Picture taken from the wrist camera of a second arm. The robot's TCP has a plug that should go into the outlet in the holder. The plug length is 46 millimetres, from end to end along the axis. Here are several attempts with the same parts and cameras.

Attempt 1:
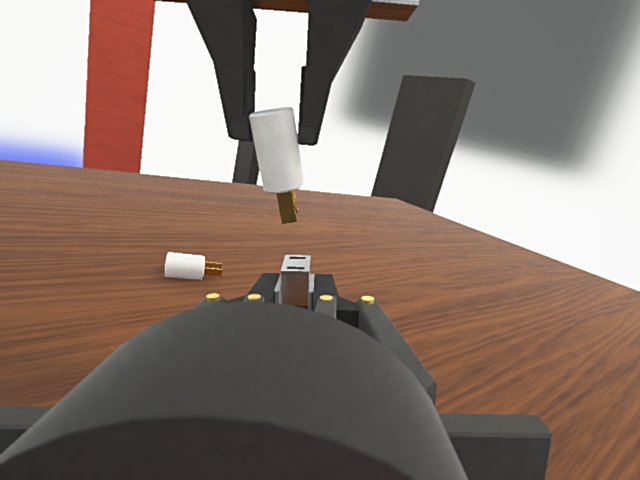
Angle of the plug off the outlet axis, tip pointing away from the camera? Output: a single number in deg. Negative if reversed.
5
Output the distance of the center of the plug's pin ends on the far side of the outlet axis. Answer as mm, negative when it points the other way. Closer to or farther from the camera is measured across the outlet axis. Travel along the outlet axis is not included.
3
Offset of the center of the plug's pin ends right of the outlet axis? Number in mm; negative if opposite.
-3
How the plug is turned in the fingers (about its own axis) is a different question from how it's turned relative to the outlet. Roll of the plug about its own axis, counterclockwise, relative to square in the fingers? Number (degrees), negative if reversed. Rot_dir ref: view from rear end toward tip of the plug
1
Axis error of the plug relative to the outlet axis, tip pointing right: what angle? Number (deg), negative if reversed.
9
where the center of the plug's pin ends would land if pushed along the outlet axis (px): (290, 260)
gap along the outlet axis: 20 mm

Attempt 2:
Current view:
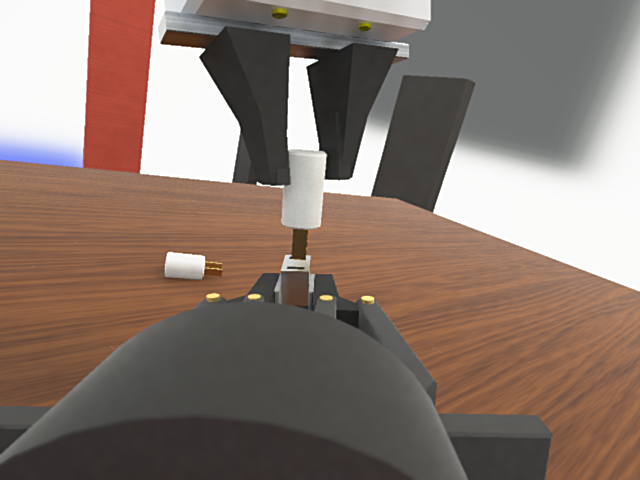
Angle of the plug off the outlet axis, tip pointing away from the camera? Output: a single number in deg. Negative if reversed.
0
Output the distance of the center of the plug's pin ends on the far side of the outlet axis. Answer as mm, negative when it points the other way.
2
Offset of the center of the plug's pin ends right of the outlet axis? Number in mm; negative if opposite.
1
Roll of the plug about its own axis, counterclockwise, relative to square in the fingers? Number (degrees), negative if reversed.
-31
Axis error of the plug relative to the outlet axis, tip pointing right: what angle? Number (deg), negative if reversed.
-4
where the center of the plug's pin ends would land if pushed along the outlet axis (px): (299, 261)
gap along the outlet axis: 3 mm

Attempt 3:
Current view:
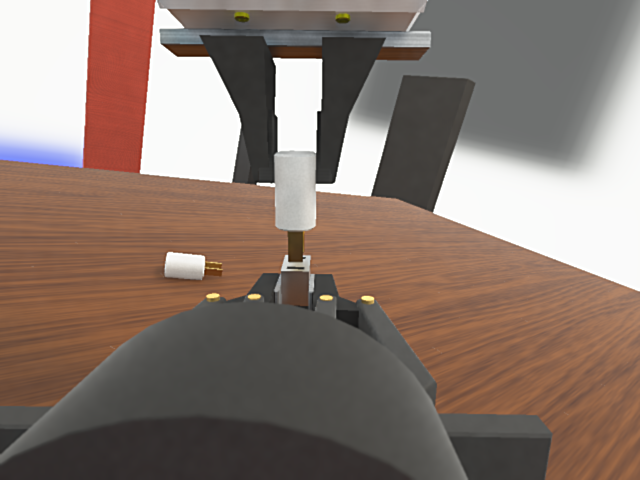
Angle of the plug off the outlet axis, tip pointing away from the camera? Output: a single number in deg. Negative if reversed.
0
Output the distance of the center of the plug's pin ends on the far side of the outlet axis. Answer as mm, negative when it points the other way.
0
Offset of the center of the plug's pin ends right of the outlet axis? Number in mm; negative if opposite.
0
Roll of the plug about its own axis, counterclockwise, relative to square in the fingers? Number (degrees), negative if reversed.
0
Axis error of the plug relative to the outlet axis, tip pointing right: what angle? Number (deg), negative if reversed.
0
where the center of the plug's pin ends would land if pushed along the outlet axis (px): (296, 262)
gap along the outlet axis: 3 mm

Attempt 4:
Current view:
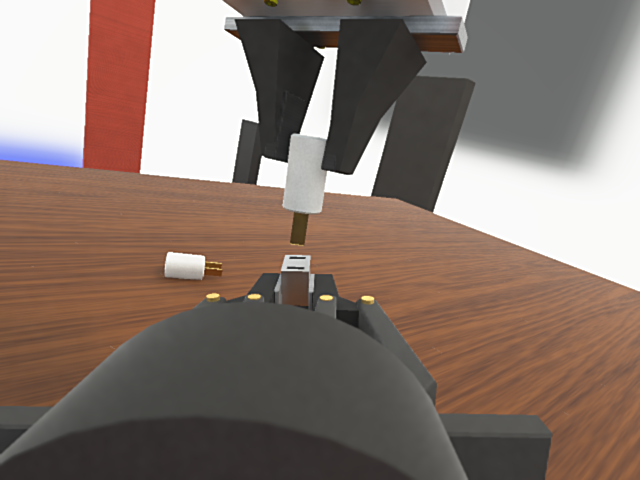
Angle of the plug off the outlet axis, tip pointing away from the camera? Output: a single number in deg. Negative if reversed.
-1
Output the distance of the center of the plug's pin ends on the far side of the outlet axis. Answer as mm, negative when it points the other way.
3
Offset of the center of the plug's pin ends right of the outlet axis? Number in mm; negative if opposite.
1
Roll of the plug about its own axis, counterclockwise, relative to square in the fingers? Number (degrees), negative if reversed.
30
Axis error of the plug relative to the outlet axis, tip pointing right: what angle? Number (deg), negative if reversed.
-8
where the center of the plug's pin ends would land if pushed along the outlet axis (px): (297, 260)
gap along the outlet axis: 9 mm
